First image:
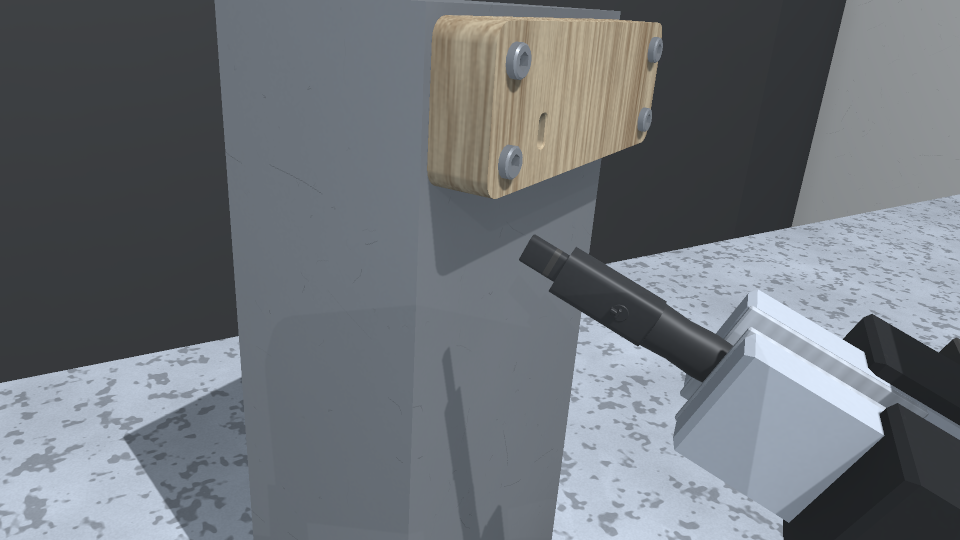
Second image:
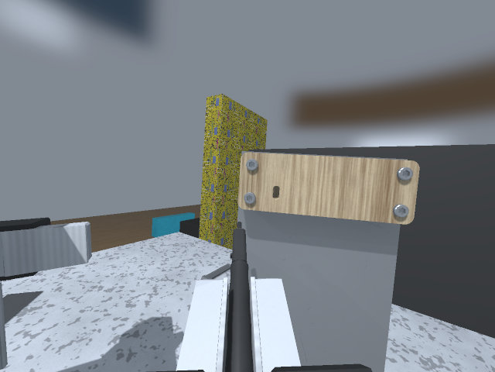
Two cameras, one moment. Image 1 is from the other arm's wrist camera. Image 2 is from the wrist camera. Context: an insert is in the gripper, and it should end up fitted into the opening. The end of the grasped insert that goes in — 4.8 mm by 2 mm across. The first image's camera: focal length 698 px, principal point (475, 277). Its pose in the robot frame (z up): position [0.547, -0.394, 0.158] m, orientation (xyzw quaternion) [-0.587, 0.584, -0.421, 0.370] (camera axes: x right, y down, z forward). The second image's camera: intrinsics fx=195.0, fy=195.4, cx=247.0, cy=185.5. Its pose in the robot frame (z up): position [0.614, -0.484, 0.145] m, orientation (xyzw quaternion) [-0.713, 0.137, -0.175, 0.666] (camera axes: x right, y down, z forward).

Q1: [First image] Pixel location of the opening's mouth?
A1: (542, 131)
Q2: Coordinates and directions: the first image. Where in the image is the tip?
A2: (526, 247)
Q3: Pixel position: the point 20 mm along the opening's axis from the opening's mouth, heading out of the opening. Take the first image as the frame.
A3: (659, 150)
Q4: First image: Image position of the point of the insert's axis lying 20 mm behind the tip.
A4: (639, 316)
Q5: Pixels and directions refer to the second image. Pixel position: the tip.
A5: (239, 226)
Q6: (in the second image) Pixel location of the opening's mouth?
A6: (276, 192)
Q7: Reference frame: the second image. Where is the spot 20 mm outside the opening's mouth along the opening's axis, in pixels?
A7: (275, 197)
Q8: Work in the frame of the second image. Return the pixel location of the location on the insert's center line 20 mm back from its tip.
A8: (239, 263)
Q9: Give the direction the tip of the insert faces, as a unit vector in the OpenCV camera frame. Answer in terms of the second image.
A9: [-0.04, -0.44, 0.90]
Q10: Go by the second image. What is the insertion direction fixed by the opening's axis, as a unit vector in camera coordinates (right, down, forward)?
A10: [0.15, -0.04, 0.99]
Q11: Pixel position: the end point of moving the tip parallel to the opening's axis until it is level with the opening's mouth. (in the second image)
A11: (242, 222)
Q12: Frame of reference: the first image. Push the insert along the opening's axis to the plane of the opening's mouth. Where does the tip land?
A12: (491, 238)
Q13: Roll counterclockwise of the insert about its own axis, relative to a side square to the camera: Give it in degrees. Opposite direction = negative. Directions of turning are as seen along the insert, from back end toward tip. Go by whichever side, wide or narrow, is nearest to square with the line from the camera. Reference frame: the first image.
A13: 26.9
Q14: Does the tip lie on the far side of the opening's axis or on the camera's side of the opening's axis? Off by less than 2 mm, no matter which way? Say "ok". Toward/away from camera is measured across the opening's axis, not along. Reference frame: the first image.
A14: Camera's side
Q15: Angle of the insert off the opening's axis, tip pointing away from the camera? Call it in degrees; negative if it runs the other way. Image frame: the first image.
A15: -18.4
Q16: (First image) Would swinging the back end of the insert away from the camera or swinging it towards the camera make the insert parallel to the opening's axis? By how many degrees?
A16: 18.4 degrees towards
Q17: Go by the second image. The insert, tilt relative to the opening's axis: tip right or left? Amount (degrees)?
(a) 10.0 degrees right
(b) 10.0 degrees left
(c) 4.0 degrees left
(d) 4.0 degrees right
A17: b
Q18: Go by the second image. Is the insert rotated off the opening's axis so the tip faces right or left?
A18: Left
